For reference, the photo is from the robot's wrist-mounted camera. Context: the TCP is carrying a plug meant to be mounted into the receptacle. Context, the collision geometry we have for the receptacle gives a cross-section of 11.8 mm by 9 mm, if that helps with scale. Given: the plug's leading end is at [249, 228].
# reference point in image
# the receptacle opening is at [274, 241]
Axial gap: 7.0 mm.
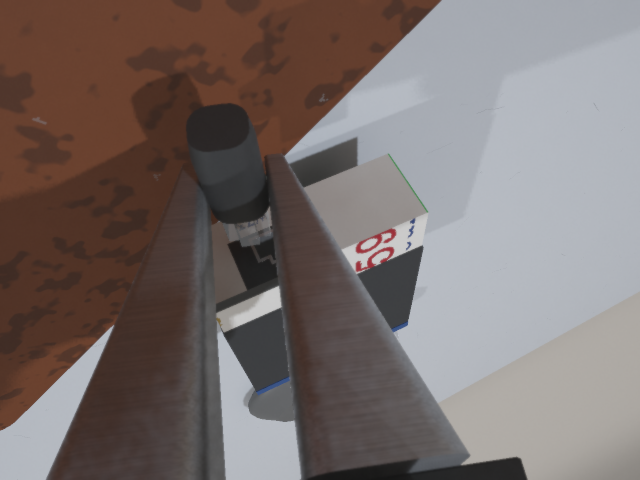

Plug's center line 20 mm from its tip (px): [237, 190]
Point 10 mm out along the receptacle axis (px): [270, 223]
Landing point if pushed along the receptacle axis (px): [253, 241]
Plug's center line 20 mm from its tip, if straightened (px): [236, 187]
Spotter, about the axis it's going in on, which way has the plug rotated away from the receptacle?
Clockwise
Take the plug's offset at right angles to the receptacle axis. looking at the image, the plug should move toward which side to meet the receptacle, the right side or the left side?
the right side
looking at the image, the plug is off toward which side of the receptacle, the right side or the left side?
the left side
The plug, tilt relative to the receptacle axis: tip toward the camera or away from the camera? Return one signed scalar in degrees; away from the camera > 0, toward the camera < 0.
3
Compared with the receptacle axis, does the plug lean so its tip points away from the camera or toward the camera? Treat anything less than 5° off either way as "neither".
neither
